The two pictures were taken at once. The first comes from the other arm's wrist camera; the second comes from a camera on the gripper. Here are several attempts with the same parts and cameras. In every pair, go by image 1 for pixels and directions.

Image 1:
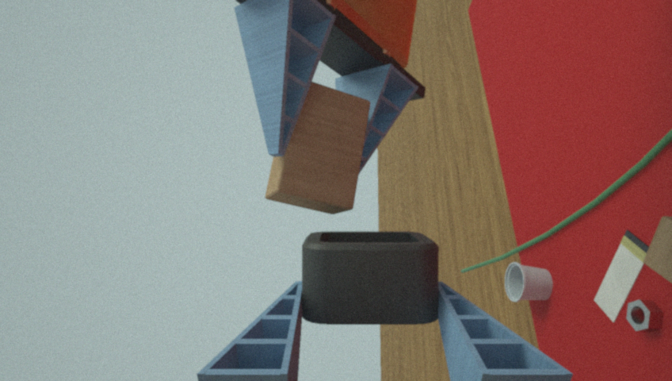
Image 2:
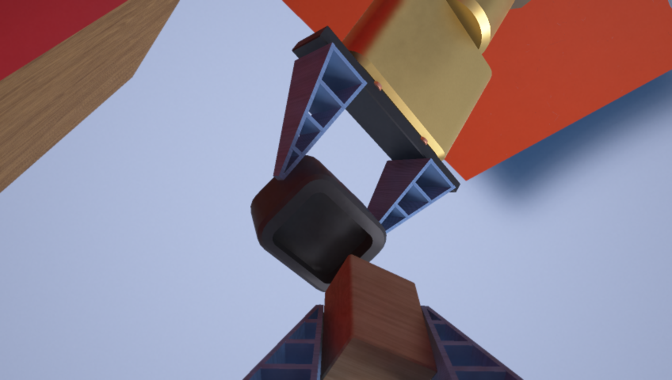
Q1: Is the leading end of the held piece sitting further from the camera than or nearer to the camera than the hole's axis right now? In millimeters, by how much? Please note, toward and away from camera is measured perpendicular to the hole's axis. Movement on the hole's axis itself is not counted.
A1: Further, 0.5 mm
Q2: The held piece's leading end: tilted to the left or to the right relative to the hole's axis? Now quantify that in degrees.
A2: Left, 10°
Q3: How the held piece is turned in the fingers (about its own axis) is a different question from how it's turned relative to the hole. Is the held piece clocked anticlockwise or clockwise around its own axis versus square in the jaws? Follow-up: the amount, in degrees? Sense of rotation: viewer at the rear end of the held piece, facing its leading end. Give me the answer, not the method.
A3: Clockwise, 27°
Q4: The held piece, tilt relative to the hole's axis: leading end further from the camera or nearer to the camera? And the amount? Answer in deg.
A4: Nearer, 14°
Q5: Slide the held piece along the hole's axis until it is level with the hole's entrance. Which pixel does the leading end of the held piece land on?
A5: (307, 236)
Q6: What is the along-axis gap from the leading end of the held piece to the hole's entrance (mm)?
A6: 11.6 mm

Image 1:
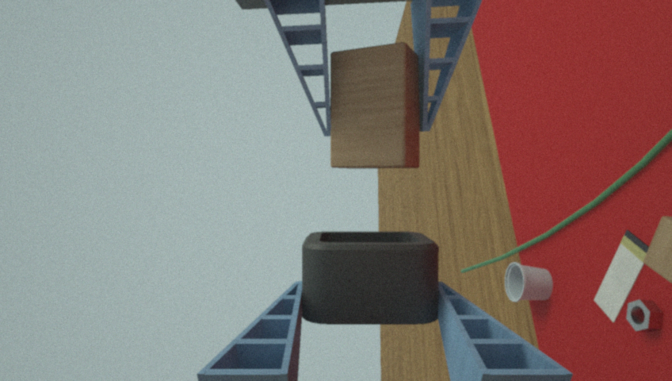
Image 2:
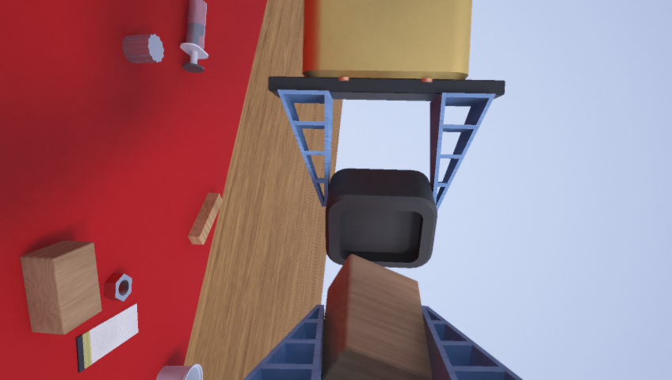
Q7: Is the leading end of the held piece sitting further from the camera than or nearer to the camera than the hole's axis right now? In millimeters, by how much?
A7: Further, 4.7 mm
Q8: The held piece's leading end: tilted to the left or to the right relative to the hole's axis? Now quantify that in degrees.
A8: 0°
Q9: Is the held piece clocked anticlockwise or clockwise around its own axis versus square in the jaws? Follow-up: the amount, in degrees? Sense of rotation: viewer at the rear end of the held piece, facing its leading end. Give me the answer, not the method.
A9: Clockwise, 25°
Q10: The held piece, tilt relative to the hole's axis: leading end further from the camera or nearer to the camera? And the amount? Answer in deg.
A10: 0°
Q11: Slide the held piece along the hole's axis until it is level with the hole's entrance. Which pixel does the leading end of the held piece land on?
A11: (375, 235)
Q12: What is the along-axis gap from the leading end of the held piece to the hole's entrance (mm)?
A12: 24.8 mm

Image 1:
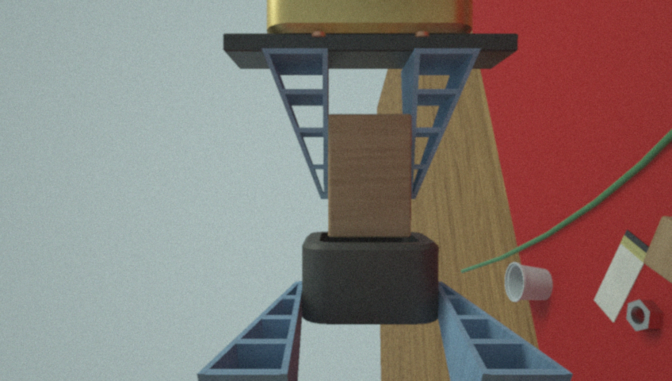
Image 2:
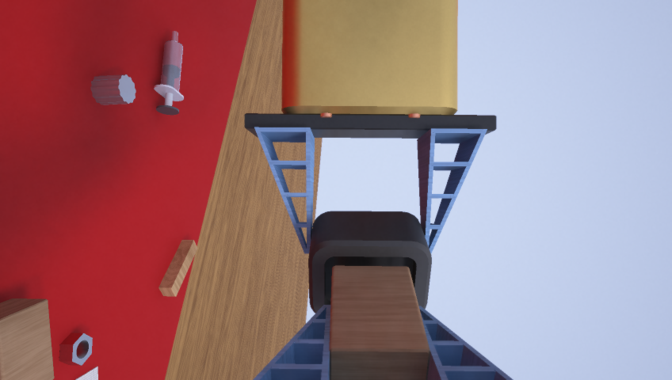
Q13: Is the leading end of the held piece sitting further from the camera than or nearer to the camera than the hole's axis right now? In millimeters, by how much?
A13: 0.0 mm
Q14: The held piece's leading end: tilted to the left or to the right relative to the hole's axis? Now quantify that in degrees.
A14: 0°
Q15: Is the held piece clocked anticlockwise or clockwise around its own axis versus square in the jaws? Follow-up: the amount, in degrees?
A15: 0°
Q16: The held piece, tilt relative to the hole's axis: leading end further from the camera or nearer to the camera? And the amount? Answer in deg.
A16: 0°
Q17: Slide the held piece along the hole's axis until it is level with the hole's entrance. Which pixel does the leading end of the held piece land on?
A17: (367, 236)
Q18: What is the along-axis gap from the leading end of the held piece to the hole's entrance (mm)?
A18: 1.1 mm

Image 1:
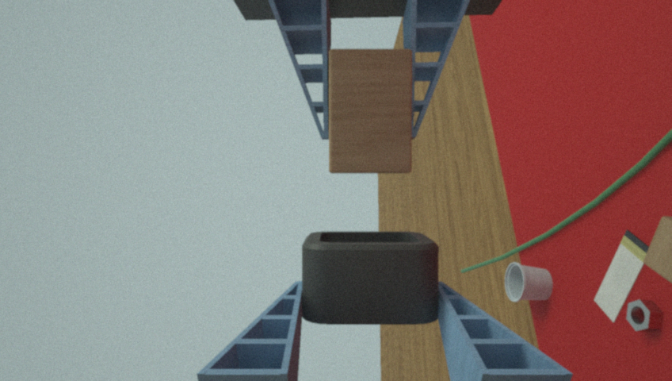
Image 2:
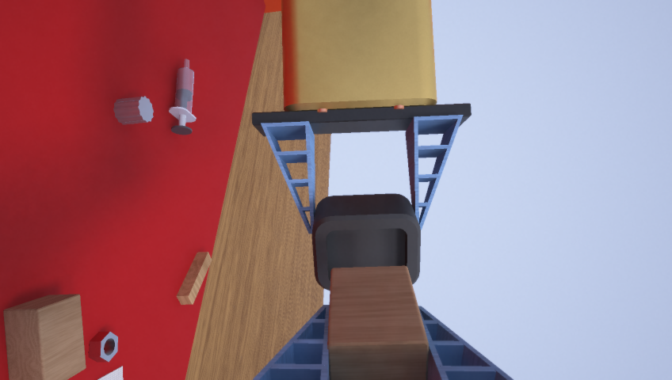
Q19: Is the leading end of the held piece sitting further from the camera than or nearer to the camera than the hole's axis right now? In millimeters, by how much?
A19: Further, 1.1 mm
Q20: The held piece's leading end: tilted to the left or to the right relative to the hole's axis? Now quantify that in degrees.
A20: 0°
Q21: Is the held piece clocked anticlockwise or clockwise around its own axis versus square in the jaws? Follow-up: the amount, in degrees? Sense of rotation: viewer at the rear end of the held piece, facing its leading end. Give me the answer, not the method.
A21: Anticlockwise, 3°
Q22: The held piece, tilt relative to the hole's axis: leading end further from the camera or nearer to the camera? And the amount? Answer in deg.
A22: 0°
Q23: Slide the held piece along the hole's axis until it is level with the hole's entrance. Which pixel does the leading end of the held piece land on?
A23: (368, 236)
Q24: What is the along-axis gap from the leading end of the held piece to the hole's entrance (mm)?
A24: 22.9 mm
